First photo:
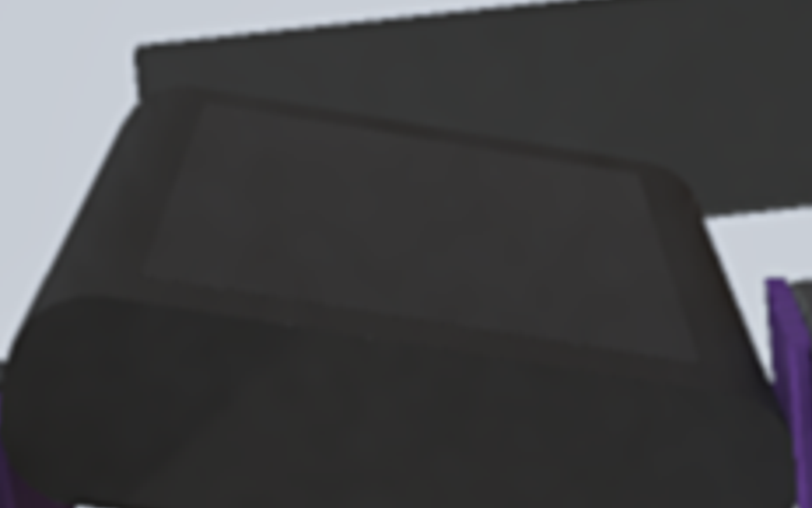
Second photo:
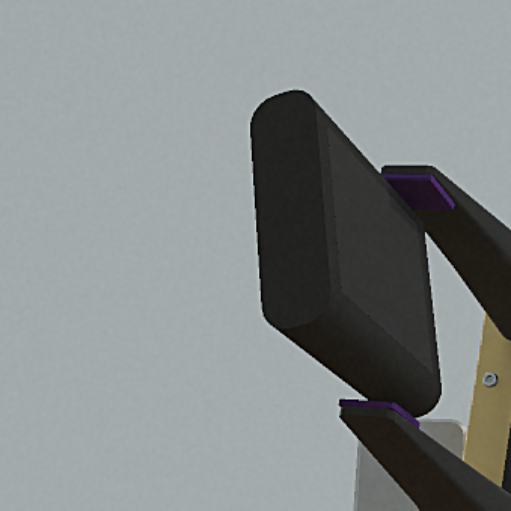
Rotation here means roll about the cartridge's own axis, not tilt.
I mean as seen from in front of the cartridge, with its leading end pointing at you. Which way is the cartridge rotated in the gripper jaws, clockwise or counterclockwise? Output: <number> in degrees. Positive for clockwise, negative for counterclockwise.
-16

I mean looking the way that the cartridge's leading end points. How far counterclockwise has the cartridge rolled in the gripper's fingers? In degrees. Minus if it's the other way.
-16
